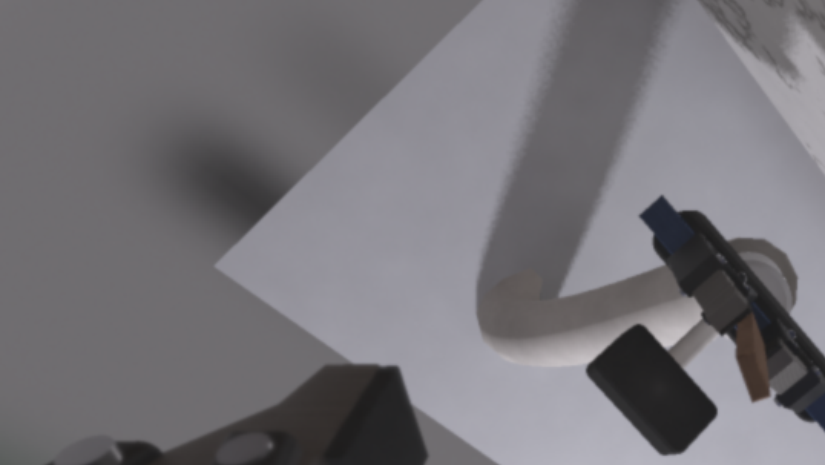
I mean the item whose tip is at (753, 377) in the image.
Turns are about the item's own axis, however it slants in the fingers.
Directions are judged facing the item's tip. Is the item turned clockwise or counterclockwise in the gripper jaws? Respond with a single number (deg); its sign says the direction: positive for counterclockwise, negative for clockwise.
-21
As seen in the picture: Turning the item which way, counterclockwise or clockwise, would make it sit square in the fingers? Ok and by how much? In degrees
21 degrees counterclockwise
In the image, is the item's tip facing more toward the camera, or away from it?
toward
